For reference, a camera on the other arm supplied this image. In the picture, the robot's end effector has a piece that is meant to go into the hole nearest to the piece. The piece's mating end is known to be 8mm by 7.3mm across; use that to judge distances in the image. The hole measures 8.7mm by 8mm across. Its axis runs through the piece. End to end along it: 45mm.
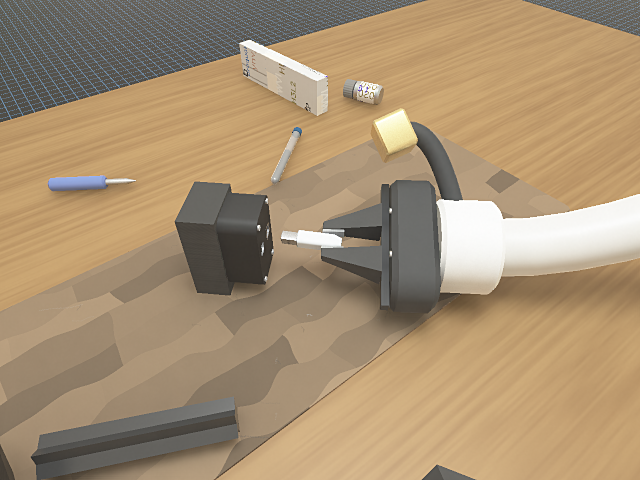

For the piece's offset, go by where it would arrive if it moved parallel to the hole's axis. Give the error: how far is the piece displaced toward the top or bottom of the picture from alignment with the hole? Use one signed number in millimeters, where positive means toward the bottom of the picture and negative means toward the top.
+3.8 mm
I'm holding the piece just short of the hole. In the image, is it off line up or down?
down
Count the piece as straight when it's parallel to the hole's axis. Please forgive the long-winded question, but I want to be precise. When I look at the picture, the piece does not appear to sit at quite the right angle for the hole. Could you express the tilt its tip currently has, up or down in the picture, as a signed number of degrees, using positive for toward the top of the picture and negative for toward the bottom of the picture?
+3°
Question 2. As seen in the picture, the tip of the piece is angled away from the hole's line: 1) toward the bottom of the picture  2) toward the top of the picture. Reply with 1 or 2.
2
